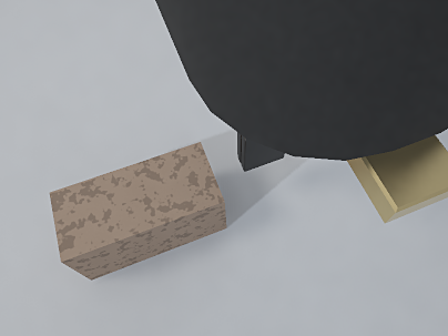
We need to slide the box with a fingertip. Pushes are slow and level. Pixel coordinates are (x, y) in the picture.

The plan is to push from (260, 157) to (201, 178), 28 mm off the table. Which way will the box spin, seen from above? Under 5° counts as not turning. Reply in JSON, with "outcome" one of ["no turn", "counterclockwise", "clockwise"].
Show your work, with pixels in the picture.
In the picture, it goes mostly left.
The center of mass is at (145, 211). Projected to the push's height, it's at (139, 201).
The push's line passes through the center of mass.
Pushing left, through the center of mass, slides it with almost no turn.
Answer: {"outcome": "no turn"}
